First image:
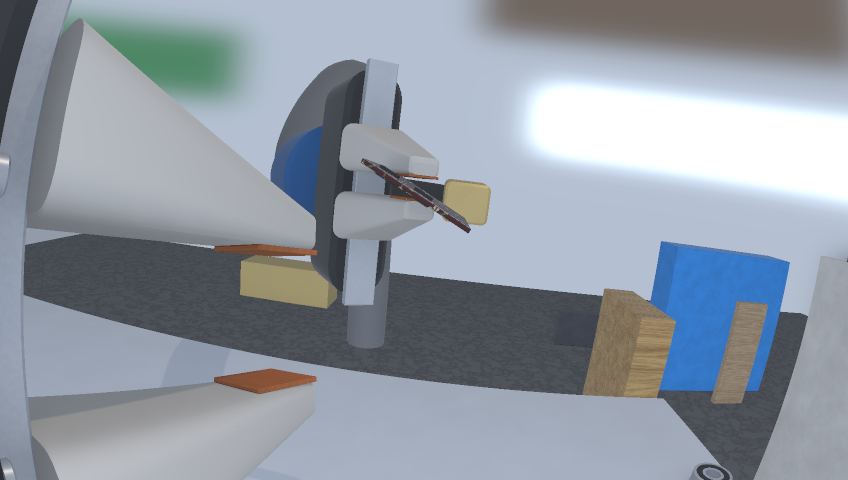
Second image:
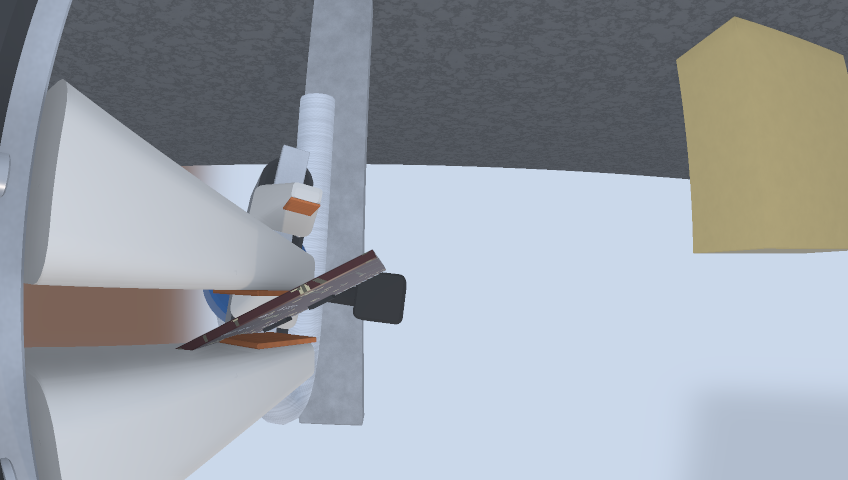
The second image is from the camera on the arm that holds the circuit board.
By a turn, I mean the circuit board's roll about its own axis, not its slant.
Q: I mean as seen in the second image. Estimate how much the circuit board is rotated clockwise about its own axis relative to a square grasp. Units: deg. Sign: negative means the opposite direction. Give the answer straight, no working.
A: -27

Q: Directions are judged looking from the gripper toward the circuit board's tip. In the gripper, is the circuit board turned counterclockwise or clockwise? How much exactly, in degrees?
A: 27° counterclockwise
